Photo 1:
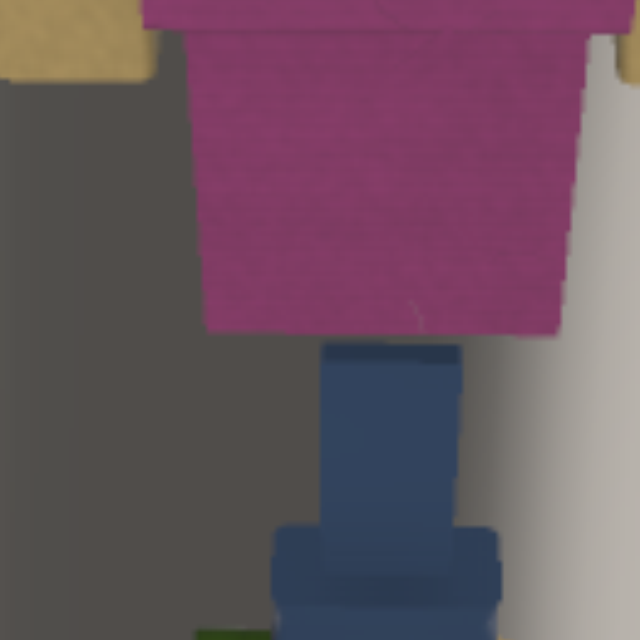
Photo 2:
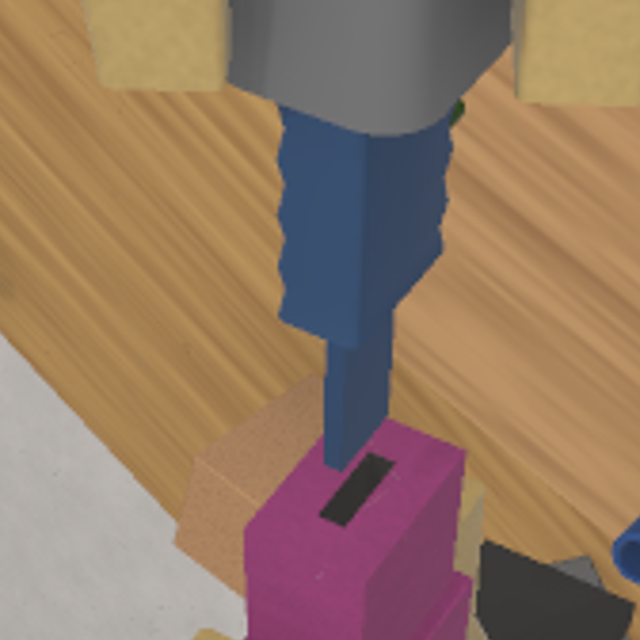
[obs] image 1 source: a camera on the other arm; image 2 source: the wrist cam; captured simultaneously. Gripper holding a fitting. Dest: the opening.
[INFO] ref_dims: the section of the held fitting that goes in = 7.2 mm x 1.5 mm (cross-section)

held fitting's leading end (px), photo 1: (391,353)
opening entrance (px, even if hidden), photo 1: (383,260)
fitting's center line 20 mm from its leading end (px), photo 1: (384,630)
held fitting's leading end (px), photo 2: (356,441)
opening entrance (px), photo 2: (357,488)
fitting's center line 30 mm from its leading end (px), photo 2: (371,73)
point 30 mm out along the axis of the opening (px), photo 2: (370,150)
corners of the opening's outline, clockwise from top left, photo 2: (368,451), (396,462), (344,528), (316,515)
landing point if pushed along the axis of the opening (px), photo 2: (354,492)
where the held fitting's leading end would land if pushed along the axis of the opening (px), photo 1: (393,261)
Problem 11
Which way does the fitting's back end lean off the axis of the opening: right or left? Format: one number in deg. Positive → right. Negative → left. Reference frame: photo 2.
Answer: 0
